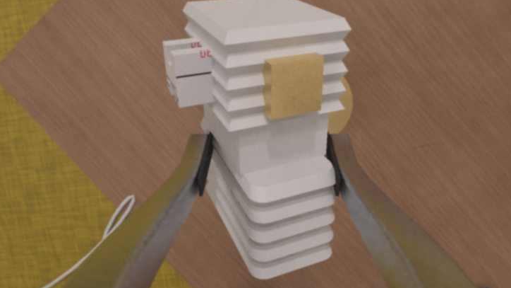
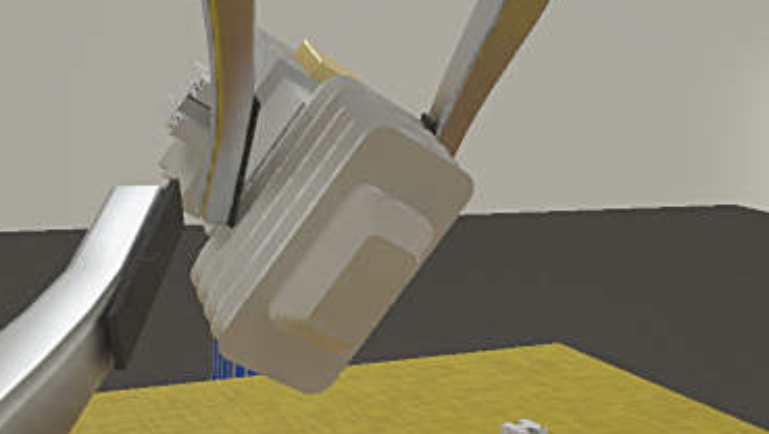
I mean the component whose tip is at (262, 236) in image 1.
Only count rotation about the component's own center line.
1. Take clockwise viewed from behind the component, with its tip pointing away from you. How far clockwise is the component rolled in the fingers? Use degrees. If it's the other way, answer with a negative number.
-24

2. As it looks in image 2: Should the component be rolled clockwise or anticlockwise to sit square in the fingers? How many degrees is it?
24 deg anticlockwise

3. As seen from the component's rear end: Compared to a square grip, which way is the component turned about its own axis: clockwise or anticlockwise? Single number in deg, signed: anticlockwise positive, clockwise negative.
24
